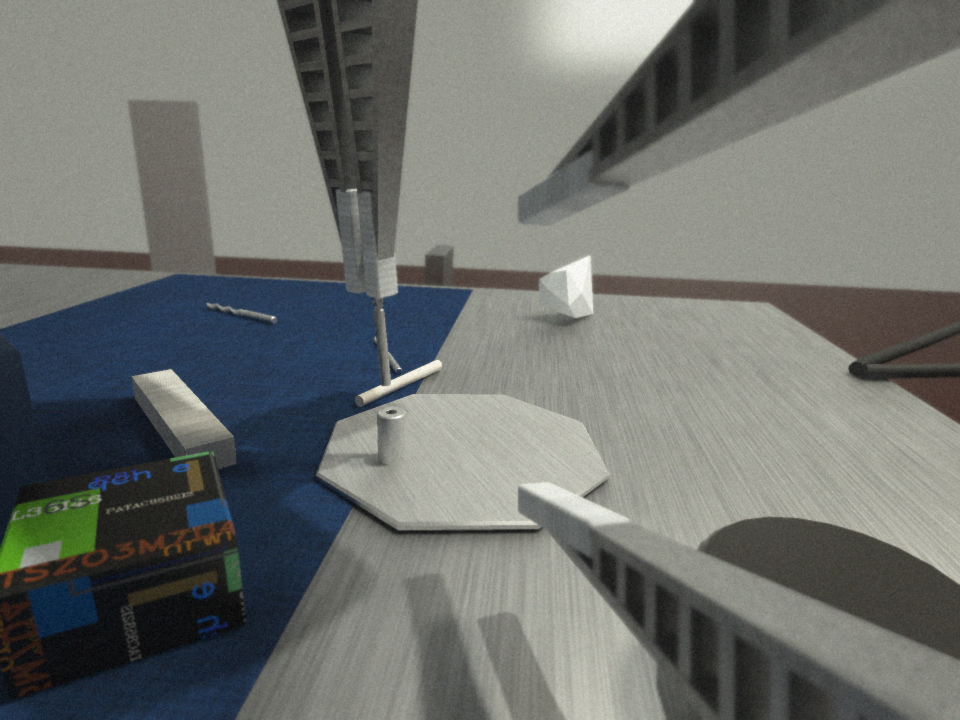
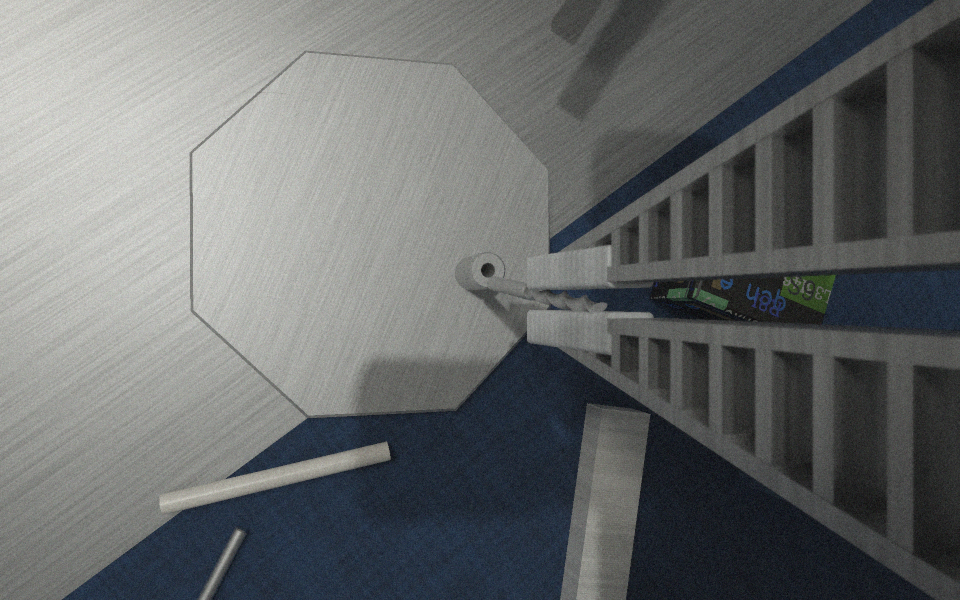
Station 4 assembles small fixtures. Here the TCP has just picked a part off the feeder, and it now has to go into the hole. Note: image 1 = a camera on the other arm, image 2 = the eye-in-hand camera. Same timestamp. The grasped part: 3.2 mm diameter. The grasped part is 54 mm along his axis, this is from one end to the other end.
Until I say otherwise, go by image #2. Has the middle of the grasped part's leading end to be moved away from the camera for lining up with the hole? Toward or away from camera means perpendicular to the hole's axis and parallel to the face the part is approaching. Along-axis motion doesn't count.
yes
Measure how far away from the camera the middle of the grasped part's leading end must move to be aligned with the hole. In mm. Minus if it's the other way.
1
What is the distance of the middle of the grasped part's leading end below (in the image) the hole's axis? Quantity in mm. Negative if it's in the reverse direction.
3
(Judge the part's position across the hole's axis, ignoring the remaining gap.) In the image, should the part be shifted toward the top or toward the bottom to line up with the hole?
Toward the top
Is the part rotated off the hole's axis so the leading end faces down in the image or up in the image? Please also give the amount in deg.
6 degrees up
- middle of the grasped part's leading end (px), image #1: [386, 385]
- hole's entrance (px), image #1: [391, 411]
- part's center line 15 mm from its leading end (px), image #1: [381, 338]
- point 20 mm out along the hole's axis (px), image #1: [390, 350]
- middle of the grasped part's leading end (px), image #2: [493, 283]
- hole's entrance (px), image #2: [488, 270]
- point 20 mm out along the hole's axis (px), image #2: [514, 265]
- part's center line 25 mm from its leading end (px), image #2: [531, 292]
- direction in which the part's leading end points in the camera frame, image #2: [-0.28, -0.09, 0.96]
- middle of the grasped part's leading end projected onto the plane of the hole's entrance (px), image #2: [484, 284]
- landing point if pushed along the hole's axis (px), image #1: [386, 407]
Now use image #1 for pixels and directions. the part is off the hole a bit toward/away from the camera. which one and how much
away, 3 mm
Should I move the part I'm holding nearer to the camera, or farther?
I should move it nearer.
